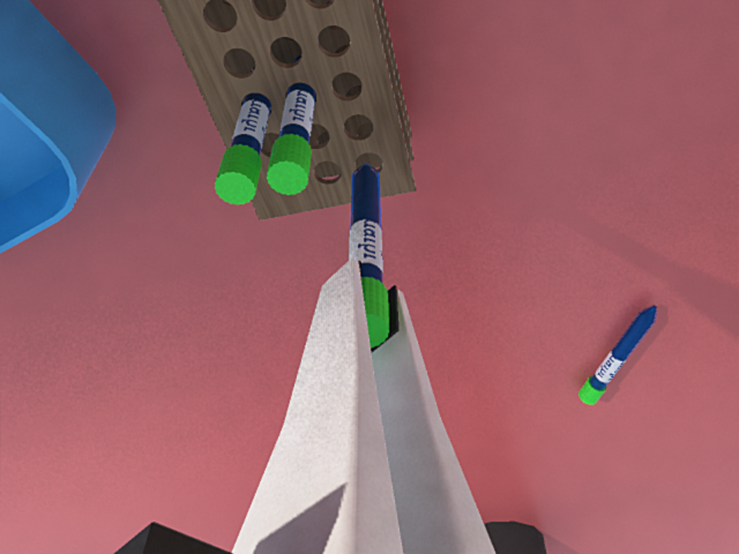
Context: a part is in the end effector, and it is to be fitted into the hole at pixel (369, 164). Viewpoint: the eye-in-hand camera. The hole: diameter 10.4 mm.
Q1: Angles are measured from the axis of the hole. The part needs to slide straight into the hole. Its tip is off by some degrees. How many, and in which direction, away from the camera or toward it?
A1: 6 degrees, away from the camera.

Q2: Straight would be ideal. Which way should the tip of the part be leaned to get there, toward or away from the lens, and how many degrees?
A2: Toward the lens, 6°

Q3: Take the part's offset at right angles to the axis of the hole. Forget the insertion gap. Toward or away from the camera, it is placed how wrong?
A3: Too much toward the camera

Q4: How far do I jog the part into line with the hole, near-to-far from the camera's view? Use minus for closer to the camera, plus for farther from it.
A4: +6.4 mm

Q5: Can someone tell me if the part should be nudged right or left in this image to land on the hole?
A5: It should be nudged right.
